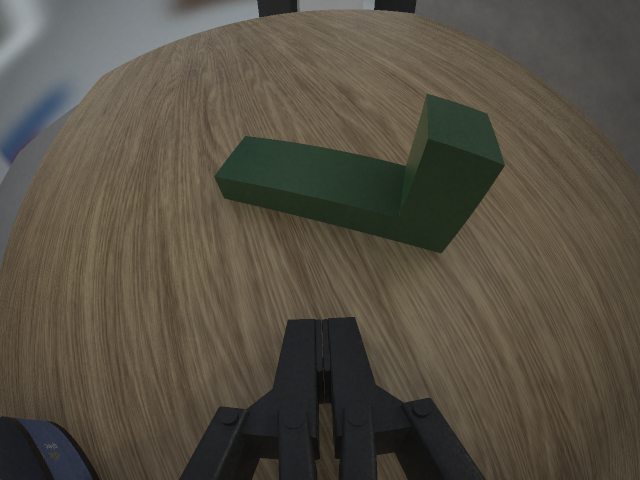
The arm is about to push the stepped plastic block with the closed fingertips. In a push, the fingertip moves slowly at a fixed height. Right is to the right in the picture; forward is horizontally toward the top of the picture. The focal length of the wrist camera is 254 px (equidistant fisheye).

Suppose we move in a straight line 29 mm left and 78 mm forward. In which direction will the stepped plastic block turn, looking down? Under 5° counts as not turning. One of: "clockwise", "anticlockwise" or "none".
clockwise

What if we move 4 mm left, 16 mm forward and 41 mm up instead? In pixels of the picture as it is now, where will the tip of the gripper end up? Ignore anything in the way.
[302, 240]

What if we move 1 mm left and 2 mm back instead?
[320, 344]

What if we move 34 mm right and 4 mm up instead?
[418, 332]

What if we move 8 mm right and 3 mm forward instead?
[344, 329]

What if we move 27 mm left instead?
[249, 336]

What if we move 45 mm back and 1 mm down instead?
[322, 458]
